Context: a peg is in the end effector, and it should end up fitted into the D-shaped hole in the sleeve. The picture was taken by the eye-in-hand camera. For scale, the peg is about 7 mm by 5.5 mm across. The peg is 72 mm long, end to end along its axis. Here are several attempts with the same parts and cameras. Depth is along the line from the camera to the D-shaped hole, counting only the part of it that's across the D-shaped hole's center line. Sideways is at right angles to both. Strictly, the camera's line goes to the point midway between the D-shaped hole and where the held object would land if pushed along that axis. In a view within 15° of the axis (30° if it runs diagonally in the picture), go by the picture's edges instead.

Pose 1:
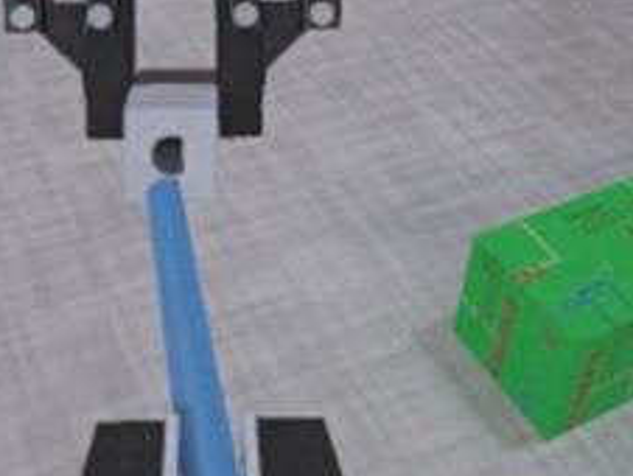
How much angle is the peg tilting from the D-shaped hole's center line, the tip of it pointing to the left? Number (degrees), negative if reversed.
6.2

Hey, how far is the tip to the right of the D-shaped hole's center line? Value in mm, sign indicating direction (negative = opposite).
0

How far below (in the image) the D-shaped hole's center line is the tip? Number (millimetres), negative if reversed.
0

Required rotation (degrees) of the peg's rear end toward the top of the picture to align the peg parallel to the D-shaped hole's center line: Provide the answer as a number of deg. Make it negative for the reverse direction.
8.9
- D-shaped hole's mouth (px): (171, 155)

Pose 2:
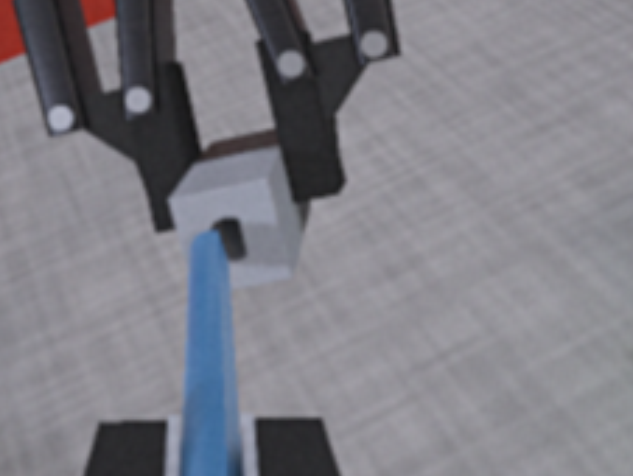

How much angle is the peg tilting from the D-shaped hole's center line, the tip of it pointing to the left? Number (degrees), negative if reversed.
9.0

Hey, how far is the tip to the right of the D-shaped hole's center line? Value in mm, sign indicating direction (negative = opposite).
-2

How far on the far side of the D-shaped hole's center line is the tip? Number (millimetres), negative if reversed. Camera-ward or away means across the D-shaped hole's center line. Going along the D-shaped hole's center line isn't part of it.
2
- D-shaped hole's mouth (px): (230, 239)

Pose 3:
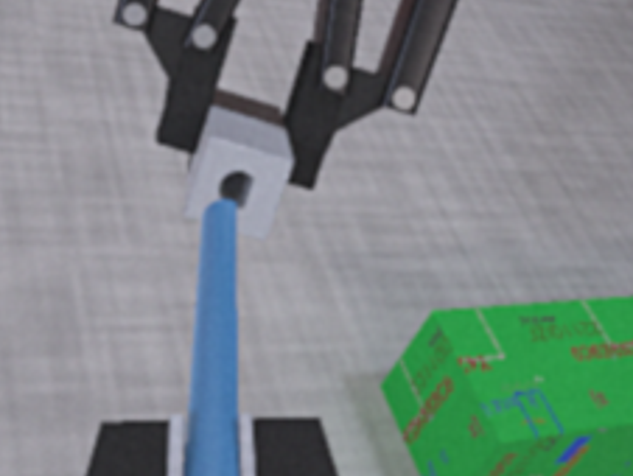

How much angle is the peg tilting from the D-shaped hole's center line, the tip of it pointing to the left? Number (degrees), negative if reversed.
-1.0

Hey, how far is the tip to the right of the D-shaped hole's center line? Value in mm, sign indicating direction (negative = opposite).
-3

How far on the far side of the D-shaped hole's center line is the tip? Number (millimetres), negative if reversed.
-7

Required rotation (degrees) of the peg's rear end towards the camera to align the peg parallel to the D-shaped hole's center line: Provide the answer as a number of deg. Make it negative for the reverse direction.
2.9
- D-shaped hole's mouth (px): (238, 190)

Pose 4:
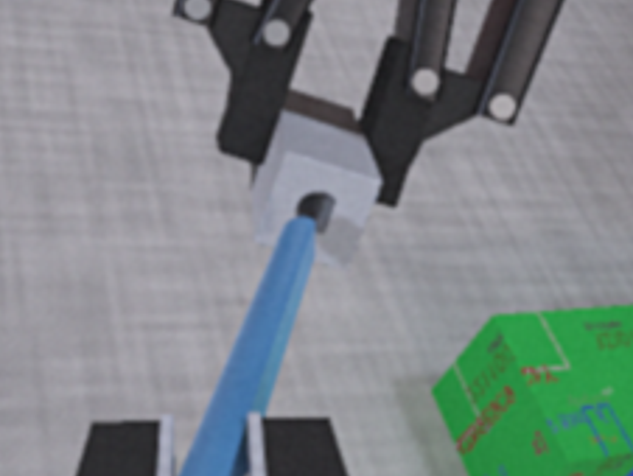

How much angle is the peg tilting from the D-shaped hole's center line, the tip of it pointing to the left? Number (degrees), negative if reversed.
-10.7

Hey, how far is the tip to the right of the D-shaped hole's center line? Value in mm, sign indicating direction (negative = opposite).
-3

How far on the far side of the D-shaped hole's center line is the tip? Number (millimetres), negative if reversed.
-1

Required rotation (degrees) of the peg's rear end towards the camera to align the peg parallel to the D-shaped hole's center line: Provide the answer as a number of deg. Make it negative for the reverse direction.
-3.9
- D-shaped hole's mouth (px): (317, 212)

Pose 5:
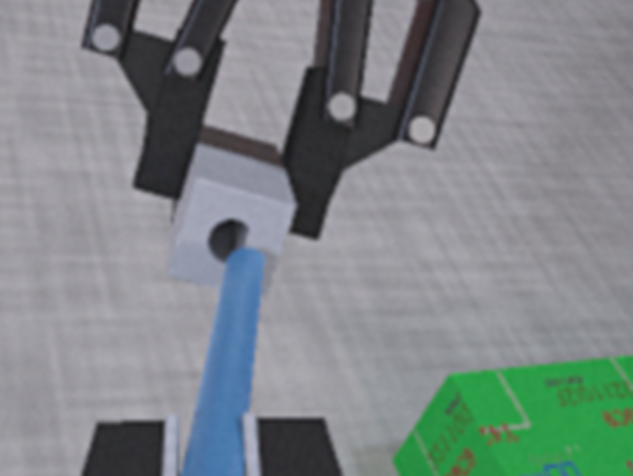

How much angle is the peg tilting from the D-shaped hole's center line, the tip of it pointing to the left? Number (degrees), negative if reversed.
-4.9

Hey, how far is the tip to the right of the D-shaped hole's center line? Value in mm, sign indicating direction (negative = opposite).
2

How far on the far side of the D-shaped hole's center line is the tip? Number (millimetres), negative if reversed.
4

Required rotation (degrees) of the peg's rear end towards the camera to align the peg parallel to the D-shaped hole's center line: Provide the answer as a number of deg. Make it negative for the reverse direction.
-2.5
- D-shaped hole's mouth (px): (231, 241)

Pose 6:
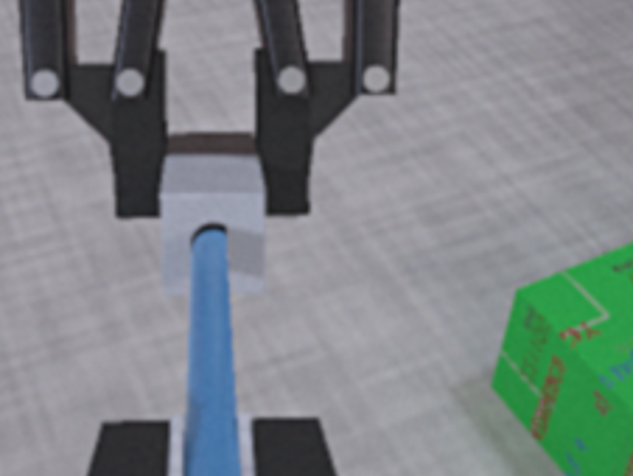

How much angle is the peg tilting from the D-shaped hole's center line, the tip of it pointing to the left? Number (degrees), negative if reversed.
0.0

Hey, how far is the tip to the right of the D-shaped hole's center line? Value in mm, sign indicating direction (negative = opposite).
0

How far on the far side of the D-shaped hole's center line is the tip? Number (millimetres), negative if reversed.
0

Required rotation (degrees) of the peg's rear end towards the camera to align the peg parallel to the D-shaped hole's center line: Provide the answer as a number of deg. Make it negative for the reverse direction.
0.0
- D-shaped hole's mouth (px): (213, 245)

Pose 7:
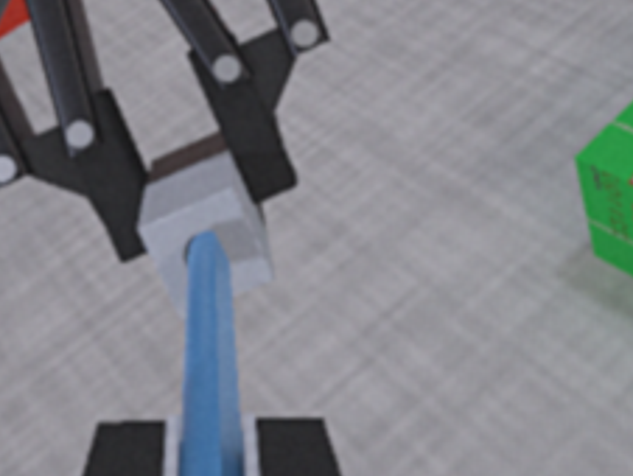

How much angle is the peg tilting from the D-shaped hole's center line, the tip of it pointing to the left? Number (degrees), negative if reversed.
0.0

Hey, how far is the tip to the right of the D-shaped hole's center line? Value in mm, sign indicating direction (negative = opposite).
1

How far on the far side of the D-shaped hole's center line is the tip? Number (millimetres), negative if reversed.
-2

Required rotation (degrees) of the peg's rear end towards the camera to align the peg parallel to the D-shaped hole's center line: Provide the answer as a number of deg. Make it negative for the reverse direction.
0.0
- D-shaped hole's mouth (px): (207, 255)
